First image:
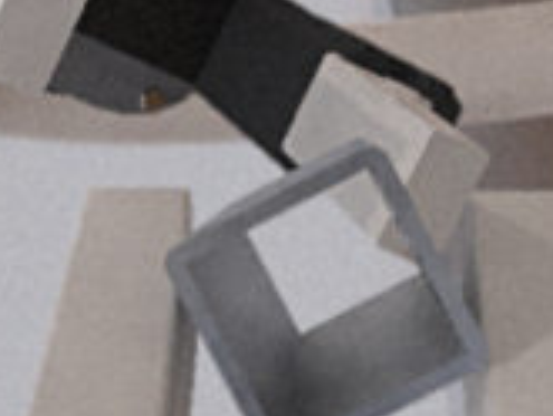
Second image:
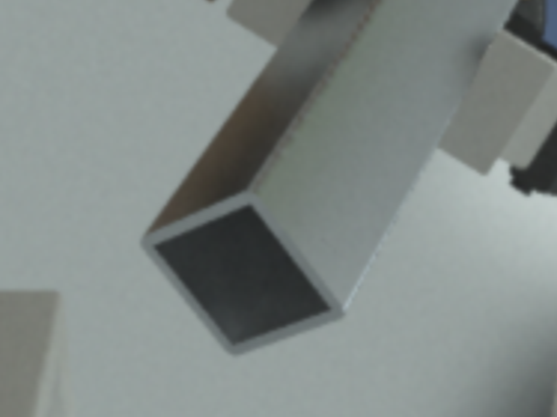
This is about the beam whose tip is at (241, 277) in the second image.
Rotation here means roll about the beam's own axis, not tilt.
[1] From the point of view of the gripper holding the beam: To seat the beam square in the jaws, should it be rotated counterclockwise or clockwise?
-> clockwise

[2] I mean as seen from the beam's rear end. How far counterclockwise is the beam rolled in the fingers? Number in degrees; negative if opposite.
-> 28

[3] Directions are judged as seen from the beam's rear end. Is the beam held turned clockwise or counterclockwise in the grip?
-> counterclockwise
